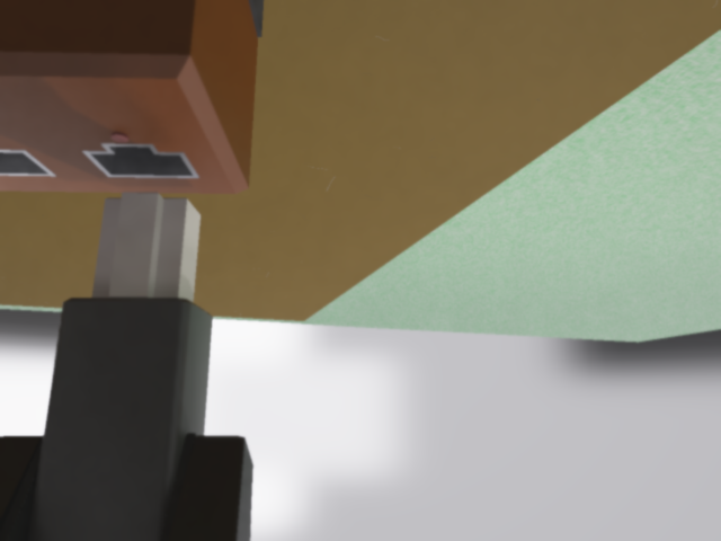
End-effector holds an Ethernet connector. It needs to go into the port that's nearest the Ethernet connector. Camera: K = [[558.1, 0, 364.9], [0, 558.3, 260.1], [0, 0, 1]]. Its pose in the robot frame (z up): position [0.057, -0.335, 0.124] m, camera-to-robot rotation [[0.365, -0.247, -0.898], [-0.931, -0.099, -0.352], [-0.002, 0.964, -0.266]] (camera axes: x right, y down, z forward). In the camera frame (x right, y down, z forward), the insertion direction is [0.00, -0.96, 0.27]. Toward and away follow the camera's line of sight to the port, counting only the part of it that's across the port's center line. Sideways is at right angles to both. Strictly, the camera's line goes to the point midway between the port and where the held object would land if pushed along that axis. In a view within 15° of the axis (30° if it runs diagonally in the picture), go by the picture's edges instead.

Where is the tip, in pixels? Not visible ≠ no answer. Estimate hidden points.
[154, 205]

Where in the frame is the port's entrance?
[144, 165]

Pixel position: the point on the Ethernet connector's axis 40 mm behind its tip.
[122, 499]

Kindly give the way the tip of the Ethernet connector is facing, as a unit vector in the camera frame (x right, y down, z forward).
[0.00, -0.96, 0.27]

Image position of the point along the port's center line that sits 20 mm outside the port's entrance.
[127, 307]

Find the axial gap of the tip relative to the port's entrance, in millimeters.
3.8 mm

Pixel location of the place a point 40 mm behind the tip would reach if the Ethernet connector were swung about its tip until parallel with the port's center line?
[122, 499]

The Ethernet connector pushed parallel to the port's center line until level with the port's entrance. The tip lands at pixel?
[157, 181]

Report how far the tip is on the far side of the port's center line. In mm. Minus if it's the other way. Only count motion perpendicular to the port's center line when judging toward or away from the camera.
5.4

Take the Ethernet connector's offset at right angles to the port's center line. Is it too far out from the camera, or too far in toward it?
Too far out from the camera, 5.4 mm.

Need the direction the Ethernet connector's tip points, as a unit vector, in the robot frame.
[0.00, 0.00, -1.00]

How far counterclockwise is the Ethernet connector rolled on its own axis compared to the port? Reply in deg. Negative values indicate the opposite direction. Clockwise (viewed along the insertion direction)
2

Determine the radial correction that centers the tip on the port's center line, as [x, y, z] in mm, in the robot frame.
[5.5, 1.9, 0.0]

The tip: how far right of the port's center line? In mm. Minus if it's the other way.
2.0

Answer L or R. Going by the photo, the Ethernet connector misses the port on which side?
R

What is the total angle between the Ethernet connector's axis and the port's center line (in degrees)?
0°
